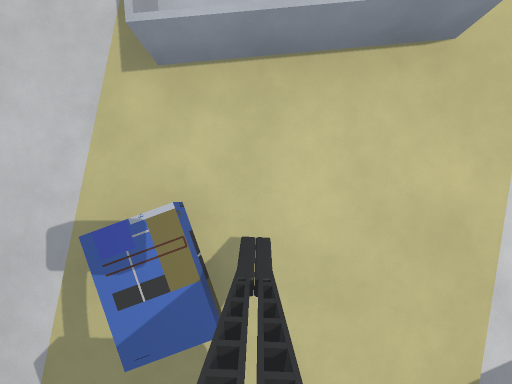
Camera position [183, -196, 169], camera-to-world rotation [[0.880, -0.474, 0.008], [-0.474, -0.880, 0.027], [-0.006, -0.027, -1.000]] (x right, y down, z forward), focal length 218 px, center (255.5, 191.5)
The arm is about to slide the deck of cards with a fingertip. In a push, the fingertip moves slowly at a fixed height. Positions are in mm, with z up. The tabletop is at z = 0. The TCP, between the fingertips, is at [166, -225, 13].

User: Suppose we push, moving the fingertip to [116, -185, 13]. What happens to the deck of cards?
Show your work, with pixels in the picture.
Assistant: The push goes from [255, 244] to [167, 227].
In the picture, it goes mostly left.
The center of mass is at [155, 281].
The push's line passes above the center of mass.
Pushing left, above the center of mass, turns it counterclockwise.
Answer: It slides, and turns counterclockwise by about 25° (seen from above).

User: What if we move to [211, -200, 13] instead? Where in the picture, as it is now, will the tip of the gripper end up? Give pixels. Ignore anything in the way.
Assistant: [294, 183]
